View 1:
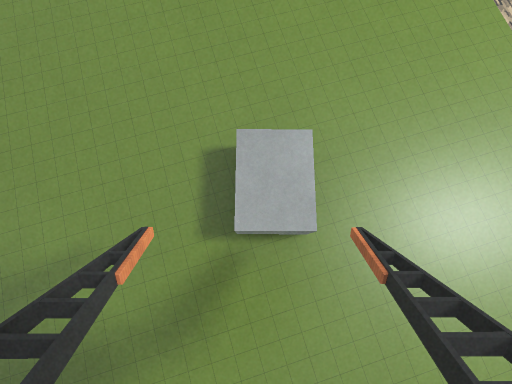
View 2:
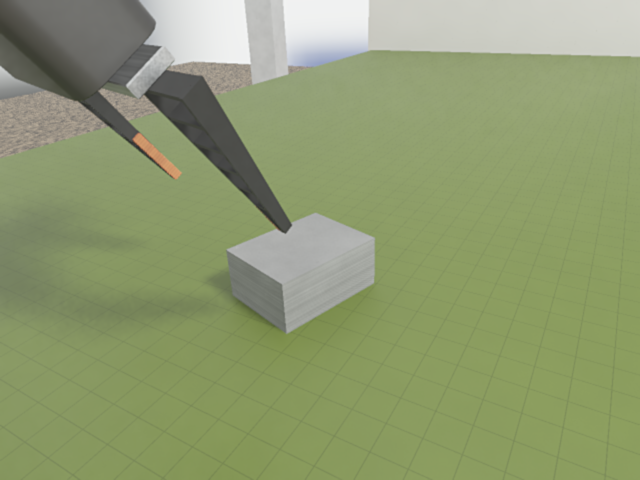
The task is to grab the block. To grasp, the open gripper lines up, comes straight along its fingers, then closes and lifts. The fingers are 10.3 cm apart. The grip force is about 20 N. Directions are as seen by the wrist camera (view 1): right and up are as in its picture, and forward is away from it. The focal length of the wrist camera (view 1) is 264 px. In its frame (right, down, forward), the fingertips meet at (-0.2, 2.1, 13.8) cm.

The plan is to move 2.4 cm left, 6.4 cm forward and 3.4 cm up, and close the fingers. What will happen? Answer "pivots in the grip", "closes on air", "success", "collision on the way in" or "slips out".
collision on the way in

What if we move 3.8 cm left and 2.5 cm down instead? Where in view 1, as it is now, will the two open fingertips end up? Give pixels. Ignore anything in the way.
(81, 279) and (278, 279)

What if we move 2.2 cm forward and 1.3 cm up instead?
(167, 203) and (336, 204)

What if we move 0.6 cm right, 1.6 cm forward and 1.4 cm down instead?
(174, 251) and (350, 251)

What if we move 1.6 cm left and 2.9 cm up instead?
(122, 176) and (319, 176)

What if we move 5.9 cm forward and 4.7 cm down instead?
(184, 282) and (322, 281)

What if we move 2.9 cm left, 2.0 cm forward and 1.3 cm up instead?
(118, 204) and (290, 204)

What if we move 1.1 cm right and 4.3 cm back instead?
(138, 249) and (422, 249)

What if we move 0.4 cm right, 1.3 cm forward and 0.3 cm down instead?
(169, 232) and (348, 232)
